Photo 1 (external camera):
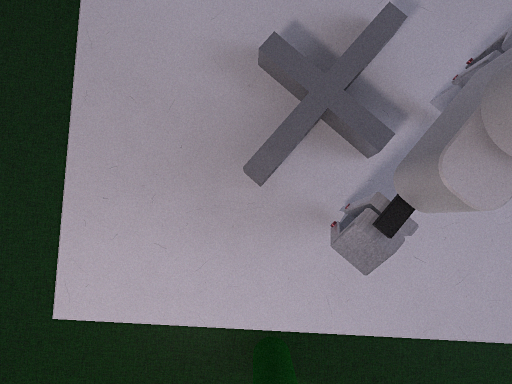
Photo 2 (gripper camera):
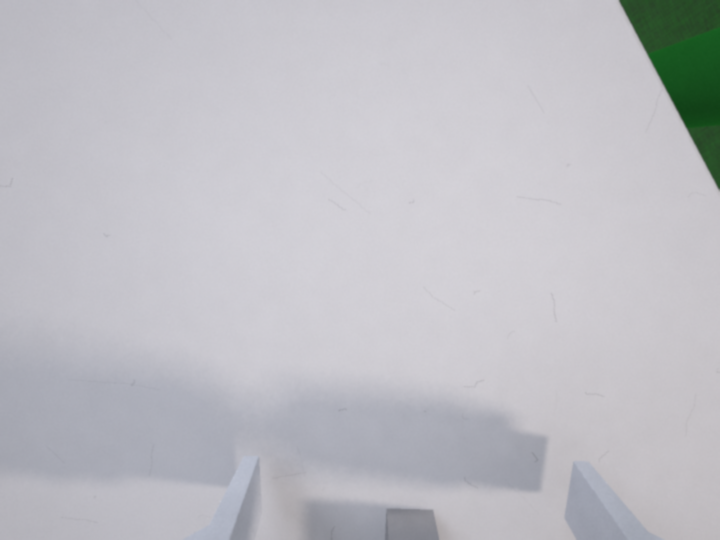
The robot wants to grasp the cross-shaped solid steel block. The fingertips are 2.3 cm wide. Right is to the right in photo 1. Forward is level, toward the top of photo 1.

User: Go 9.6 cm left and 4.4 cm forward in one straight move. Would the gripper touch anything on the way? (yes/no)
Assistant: yes
